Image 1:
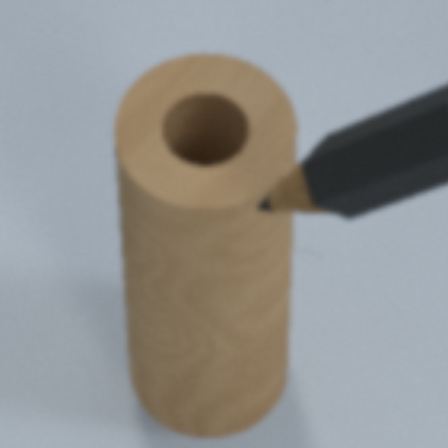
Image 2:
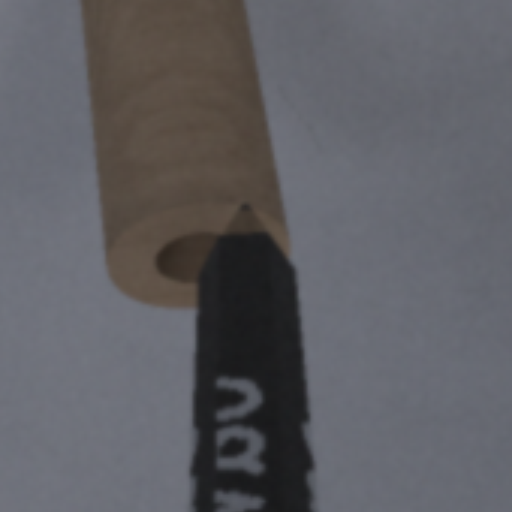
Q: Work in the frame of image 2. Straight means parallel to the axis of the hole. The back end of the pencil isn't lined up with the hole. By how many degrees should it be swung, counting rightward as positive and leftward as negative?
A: +4°
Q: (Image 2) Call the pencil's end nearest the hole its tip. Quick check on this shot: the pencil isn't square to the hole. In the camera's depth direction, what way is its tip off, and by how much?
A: Away from the camera, 33°
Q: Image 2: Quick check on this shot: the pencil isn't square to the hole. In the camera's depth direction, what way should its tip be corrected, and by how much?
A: Toward the camera, 33°
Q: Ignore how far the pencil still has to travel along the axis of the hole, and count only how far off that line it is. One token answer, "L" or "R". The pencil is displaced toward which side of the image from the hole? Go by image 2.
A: R
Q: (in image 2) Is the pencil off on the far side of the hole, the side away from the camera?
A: No
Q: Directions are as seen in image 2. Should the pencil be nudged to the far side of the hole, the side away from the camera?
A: Yes
